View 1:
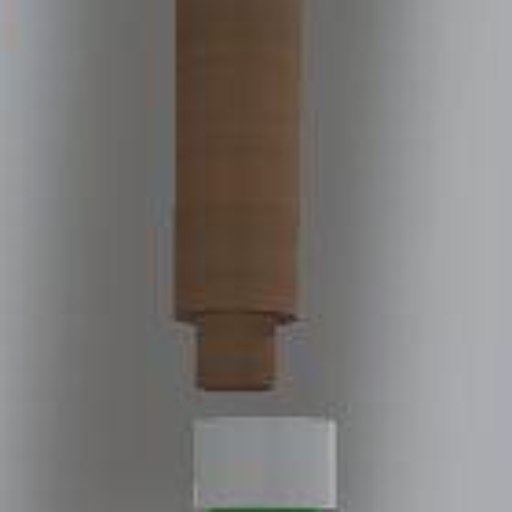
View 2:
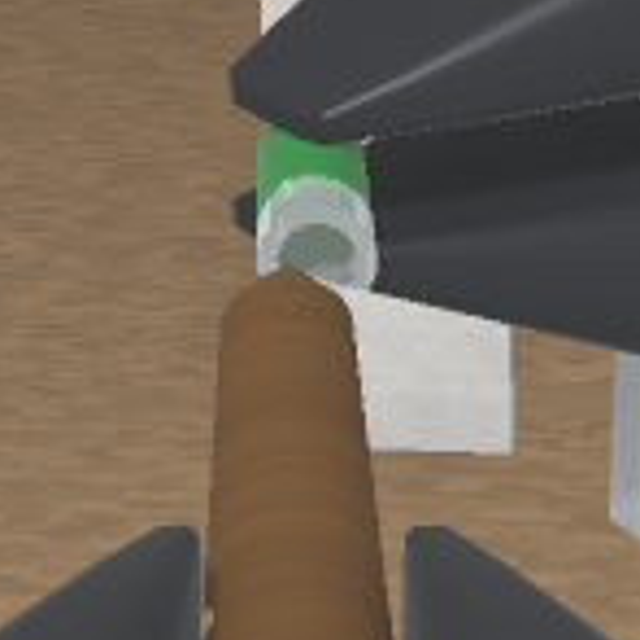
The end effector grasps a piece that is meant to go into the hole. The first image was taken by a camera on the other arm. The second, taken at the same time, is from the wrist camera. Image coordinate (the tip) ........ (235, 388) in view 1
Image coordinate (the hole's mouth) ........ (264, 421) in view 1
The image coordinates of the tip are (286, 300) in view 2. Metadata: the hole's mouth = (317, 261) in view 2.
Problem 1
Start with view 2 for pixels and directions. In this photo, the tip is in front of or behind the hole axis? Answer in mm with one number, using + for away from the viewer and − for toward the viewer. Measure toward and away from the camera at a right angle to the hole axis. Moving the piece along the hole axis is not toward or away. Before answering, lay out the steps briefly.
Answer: View 2: tip at (286, 300), hole at (317, 261)
View 1: tip at (235, 388), hole at (264, 421)
Let g be the gap along the axis, d the offset away from view 2's camera, and s the offset to the right in view 2
s ≈ -2.7 mm
In view 2 it looks 2.9 mm out along the axis: 0.41 g + 0.91 d + 0.02 s = 2.9
In view 1 it looks 2.3 mm out along the axis: 1.0 g + 0.07 s = 2.3
Solving: g = 2.5 mm, d = 2.1 mm
Answer: 2.1
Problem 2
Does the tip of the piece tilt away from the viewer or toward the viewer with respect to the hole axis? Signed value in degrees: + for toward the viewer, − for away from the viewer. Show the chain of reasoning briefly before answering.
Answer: Tip at (286, 300)
30 mm back along its center line: (292, 496)
If it were straight, that would be at (292, 497)
The difference has a component of 0.9 px toward the viewer
At about 13.37 px/mm, that's 0.9 / 13.37 = 0.1 mm
Its tail end leans asin(0.1 / 30) = 0° that way
Answer: 0
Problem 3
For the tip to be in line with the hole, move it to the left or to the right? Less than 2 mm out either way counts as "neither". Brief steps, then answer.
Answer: Tip at (286, 300), hole at (317, 261)
Gap along the axis ≈ 2.5 mm
Pushed straight in, it lands at (285, 287)
Its miss has a component of 33.1 px to the left
Scale that way ≈ 12.46 px/mm
Offset = 33.1 / 12.46 = 2.7 mm
Answer: Right
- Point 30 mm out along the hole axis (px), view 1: (267, 6)
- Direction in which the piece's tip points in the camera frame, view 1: [-0.01, 0.99, -0.17]
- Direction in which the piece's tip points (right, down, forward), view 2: [-0.05, -0.34, 0.94]
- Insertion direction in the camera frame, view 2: [-0.05, -0.34, 0.94]
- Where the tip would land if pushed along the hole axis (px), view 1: (234, 424)
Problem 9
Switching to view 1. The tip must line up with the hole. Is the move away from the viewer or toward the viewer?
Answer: Toward
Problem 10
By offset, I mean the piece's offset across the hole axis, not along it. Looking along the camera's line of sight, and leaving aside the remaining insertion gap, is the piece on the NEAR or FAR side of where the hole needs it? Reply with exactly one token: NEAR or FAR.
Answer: FAR
